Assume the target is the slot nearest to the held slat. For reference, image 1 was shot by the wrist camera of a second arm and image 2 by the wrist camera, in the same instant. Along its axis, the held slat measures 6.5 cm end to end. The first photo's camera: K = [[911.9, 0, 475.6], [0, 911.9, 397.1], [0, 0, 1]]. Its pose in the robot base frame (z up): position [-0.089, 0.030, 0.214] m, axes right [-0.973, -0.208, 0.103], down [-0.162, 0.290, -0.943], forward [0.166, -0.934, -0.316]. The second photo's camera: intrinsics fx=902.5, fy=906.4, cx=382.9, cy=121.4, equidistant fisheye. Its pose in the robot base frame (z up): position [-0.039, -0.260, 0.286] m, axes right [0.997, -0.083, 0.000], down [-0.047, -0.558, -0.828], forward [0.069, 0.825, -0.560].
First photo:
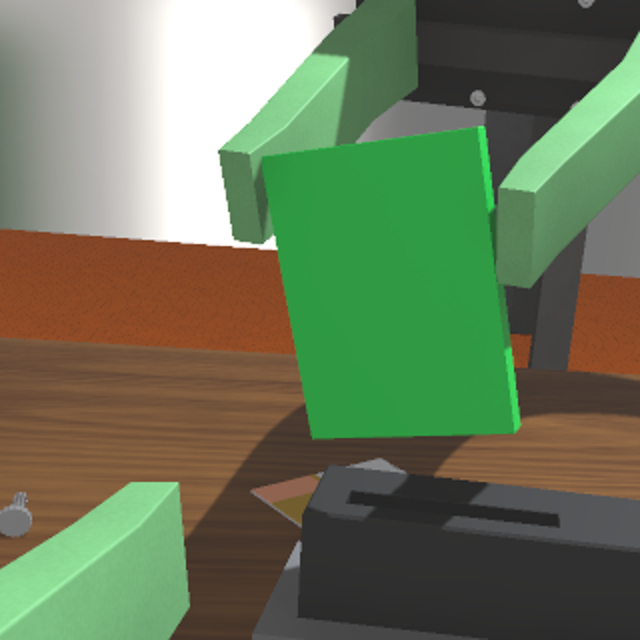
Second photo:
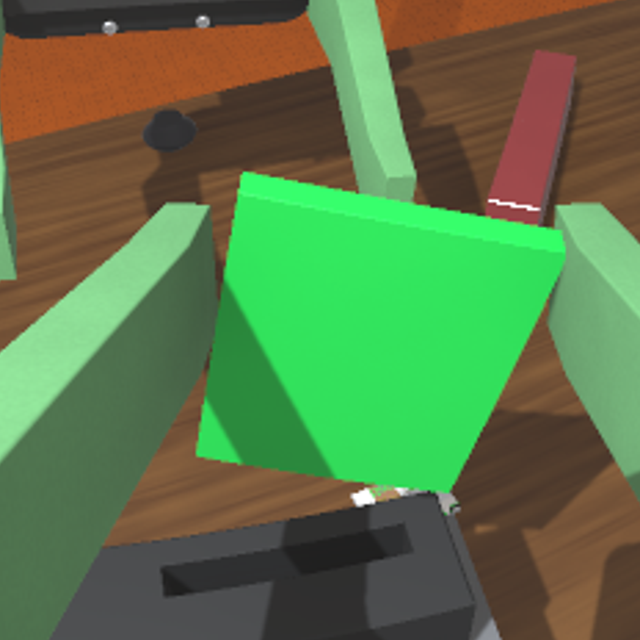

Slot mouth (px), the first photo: (453, 508)
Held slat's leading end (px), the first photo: (413, 433)
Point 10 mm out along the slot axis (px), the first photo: (457, 470)
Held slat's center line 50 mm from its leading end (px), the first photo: (380, 212)
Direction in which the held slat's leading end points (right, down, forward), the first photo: [0.13, 0.95, 0.27]
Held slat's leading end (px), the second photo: (324, 466)
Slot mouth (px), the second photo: (286, 561)
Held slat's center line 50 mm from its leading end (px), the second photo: (385, 285)
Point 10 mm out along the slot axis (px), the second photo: (282, 538)
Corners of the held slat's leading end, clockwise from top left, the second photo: (199, 434), (447, 472), (448, 493), (195, 456)
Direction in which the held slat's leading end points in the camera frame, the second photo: [-0.23, 0.82, 0.53]
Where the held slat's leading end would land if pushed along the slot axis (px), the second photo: (329, 522)
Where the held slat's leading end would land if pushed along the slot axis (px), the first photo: (406, 517)

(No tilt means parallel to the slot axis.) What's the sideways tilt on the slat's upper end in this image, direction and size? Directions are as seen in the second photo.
Right, 13°

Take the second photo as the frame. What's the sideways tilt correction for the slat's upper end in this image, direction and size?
Left, 13°

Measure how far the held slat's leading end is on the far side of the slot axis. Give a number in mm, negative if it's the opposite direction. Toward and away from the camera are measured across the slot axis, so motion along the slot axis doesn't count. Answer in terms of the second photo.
8

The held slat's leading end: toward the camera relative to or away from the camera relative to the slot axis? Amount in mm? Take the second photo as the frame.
Away, 8 mm

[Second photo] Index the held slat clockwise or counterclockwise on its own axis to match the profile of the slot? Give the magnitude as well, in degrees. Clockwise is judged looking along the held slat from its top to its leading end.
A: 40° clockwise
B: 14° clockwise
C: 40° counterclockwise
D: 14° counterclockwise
D

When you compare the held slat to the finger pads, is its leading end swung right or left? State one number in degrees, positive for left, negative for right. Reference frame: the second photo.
13

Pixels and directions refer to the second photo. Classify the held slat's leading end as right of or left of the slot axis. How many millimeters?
Right, 10 mm

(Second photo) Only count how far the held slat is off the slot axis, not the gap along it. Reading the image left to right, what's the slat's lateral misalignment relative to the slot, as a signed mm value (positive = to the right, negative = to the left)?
+10 mm

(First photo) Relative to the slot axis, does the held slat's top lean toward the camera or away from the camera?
Away

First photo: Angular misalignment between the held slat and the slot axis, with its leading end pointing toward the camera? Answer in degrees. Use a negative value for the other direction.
3
